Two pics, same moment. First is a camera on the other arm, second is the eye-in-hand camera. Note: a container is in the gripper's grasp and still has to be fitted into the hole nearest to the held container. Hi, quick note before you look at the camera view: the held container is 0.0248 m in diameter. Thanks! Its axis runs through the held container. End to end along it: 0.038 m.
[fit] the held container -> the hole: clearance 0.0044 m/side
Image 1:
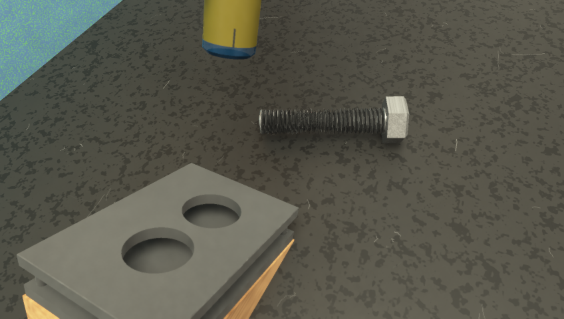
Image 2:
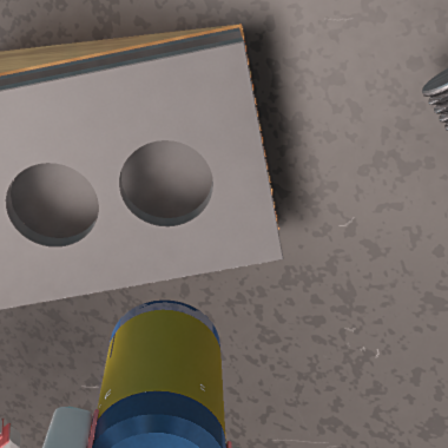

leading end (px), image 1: (228, 53)
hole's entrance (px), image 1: (212, 210)
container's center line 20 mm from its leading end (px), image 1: (232, 8)
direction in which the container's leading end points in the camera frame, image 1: [-0.15, 0.87, 0.47]
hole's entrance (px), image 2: (166, 184)
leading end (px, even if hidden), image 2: (165, 341)
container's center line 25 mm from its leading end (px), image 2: (160, 423)
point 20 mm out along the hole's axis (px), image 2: (163, 209)
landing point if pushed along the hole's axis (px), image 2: (176, 183)
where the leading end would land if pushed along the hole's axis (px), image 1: (216, 207)

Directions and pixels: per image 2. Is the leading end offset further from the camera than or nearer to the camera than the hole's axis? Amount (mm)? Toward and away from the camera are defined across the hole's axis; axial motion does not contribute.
nearer, 0.6 mm

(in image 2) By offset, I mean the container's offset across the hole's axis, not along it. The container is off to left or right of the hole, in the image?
Right

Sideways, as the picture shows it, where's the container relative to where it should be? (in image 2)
Too far right

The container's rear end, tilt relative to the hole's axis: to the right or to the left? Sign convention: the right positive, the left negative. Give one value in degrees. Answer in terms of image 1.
0.0
